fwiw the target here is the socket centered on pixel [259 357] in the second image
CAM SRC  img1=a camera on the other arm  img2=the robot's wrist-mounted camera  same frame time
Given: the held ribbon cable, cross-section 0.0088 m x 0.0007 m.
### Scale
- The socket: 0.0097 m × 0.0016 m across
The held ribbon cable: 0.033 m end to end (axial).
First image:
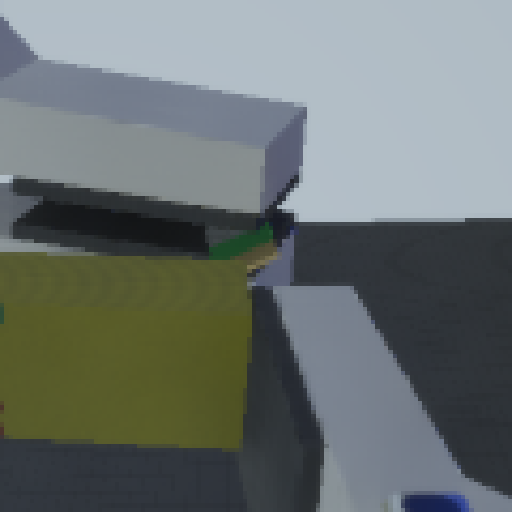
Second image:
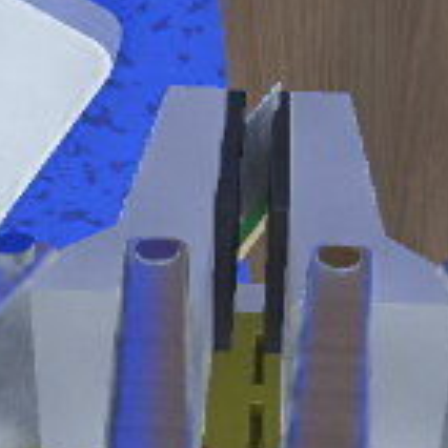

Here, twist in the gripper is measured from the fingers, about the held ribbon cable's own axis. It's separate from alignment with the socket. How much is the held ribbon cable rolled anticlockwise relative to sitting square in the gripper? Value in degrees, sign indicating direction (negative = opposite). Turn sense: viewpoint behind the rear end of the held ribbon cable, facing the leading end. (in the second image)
-28
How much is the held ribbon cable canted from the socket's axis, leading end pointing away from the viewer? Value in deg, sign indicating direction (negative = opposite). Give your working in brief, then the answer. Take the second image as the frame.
Leading end at [248, 246]
30 mm back along its center line: [261, 117]
If it were straight, that would be at [254, 108]
The difference has a component of 8.5 px toward the viewer
At about 4.97 px/mm, that's 8.5 / 4.97 = 1.7 mm
Its rear end leans asin(1.7 / 30) = 3° that way, so its leading end points away from the viewer
Answer: 3
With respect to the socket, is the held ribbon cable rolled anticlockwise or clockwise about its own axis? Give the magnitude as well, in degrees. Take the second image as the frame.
28° clockwise
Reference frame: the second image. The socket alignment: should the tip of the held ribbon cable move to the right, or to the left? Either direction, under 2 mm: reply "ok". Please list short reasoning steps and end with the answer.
Leading end at [248, 246], socket at [259, 357]
Gap along the axis ≈ 14.5 mm
Pushed straight in, it lands at [246, 301]
Its miss has a component of 15.8 px to the left
Scale that way ≈ 6.07 px/mm
Offset = 15.8 / 6.07 = 2.6 mm
Answer: Right
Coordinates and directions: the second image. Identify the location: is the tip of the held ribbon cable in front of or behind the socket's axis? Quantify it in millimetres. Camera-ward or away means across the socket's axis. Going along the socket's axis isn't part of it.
11.0 mm behind
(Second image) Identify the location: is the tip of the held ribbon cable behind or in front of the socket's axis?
Behind
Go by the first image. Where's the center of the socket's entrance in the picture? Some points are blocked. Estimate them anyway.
[158, 292]
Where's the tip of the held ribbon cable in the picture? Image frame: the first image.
[246, 269]
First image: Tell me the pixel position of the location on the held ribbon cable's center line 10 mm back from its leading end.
[238, 237]
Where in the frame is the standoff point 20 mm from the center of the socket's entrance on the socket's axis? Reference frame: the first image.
[160, 230]
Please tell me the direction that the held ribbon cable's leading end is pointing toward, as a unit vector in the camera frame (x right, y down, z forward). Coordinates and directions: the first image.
[-0.01, 0.47, -0.88]
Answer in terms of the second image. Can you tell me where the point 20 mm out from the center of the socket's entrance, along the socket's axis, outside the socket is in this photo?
[263, 280]
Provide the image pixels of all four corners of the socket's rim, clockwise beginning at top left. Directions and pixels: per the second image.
[255, 332], [265, 332], [263, 383], [253, 382]
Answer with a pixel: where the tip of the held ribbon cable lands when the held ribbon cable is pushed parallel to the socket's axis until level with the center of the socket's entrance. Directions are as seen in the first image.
[251, 317]
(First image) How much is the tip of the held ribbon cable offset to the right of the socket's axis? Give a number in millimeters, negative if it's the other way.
10.7
